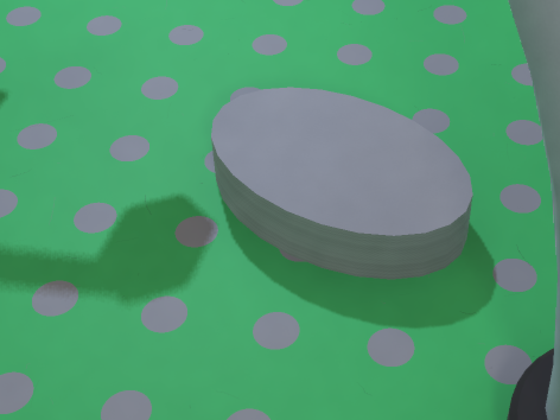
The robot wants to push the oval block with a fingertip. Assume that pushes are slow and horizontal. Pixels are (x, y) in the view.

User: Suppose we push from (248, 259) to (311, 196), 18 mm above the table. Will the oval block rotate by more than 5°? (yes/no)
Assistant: no
